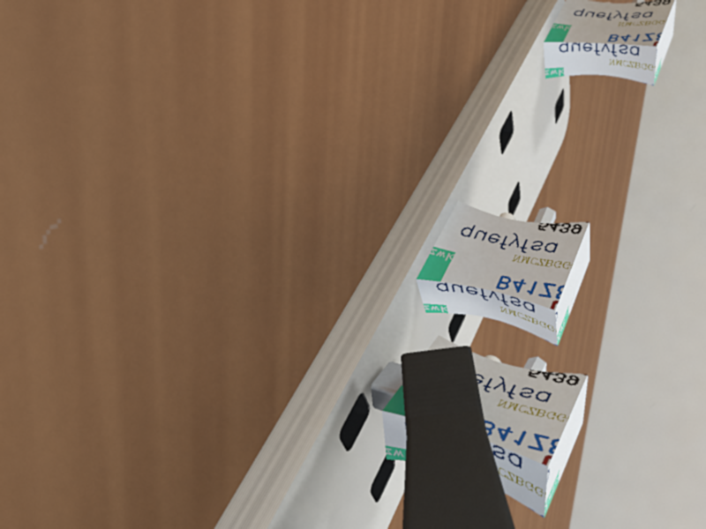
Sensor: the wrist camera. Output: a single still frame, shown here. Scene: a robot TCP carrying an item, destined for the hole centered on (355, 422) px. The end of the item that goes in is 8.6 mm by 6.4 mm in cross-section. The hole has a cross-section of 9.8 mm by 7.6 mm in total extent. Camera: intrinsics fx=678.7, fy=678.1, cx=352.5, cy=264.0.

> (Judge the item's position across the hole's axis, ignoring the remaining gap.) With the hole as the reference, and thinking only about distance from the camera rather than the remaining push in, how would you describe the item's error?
Further from the camera than the target

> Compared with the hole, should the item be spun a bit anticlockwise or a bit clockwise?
anticlockwise

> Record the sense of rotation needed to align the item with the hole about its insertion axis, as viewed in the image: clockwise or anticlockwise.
anticlockwise

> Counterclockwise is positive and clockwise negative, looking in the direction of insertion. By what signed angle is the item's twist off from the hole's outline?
-19.2°

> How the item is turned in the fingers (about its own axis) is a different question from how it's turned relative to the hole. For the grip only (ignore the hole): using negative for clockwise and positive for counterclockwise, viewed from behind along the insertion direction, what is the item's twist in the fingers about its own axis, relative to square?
-10.6°

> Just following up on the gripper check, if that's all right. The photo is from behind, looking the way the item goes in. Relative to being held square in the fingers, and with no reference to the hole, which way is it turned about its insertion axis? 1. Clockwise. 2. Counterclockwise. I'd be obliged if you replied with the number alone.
1

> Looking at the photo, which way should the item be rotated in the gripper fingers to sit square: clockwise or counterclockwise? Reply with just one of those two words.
counterclockwise

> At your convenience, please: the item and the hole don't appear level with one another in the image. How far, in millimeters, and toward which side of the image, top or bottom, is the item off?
Toward the top, 8.4 mm

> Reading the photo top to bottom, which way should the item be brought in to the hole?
Toward the bottom

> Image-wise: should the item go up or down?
Down
